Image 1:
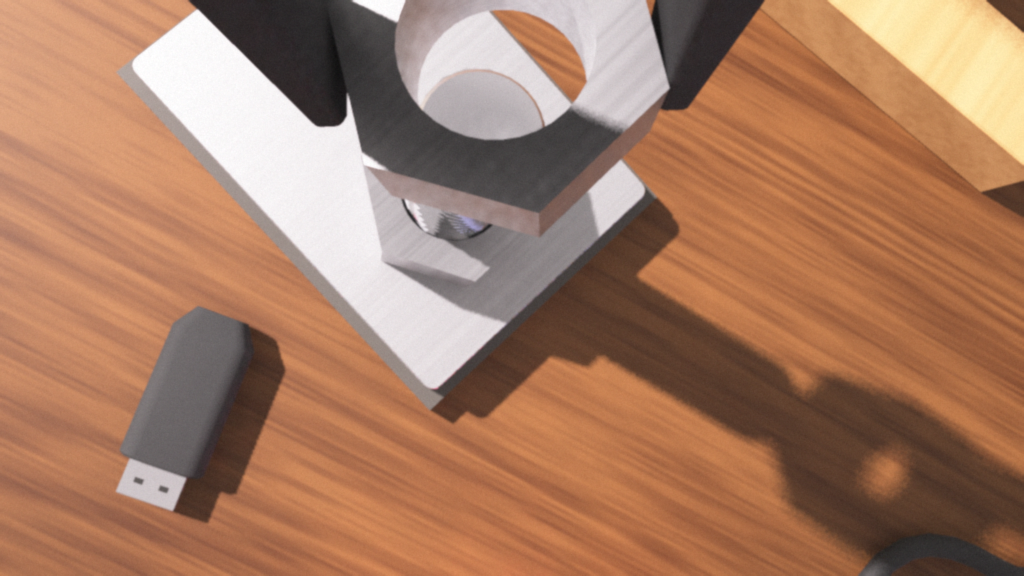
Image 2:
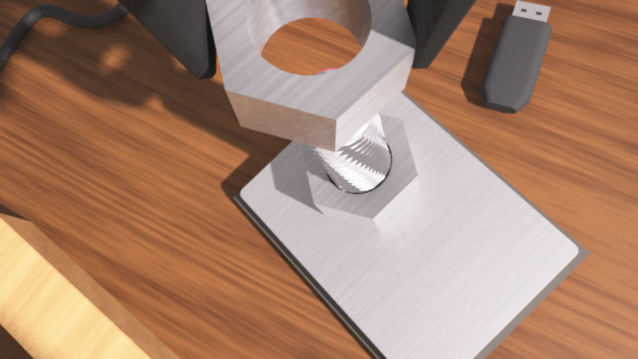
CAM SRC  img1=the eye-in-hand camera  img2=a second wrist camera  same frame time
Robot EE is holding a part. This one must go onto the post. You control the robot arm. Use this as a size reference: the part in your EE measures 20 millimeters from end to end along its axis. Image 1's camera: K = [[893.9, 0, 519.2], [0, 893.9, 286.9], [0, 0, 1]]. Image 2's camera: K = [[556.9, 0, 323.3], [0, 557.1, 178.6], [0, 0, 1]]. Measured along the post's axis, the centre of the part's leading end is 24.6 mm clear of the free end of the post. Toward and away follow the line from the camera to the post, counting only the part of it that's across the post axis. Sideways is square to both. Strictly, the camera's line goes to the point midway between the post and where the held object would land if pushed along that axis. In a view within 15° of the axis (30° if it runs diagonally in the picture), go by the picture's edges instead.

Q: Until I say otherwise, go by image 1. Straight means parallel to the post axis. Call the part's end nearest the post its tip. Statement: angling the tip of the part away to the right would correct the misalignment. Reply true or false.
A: false
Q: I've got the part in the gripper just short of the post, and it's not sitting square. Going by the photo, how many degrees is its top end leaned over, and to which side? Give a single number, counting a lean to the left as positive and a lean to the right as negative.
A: 10°
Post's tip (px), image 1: (481, 133)
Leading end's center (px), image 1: (502, 91)
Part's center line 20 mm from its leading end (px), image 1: (495, 42)
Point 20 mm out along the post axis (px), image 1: (497, 101)
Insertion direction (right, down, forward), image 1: [-0.17, 0.07, 0.98]
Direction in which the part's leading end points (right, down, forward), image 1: [0.03, 0.09, 1.00]
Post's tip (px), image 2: (331, 105)
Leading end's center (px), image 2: (312, 64)
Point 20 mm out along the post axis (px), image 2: (316, 73)
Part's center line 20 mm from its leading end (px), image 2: (309, 19)
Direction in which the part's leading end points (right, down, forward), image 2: [0.01, 0.26, 0.97]
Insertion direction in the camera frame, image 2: [0.20, 0.27, 0.94]
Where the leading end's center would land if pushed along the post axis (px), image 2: (331, 105)
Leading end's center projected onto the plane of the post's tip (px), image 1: (481, 132)
